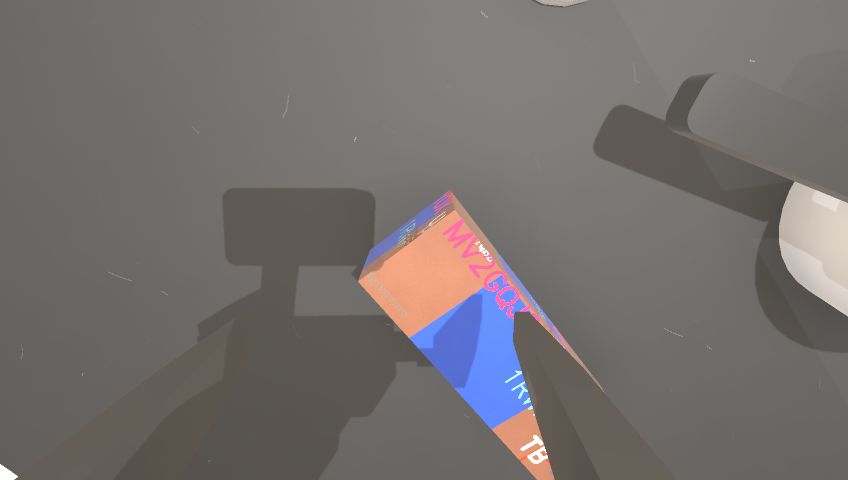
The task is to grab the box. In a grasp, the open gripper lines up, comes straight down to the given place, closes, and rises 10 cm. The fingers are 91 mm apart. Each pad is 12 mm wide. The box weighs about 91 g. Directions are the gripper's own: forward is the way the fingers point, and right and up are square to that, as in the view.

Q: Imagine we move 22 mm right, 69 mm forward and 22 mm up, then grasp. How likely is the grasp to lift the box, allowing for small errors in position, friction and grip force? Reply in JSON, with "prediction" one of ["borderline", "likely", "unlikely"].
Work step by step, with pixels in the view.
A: Open fingertips: (348, 215) and (533, 211)
Their height above the table: 18 mm
Way in: clear.
The fingers overlap it by 24 mm from their tips.
They meet a corner or a slope.
That's too steep for friction to hold.
Answer: {"prediction": "unlikely"}
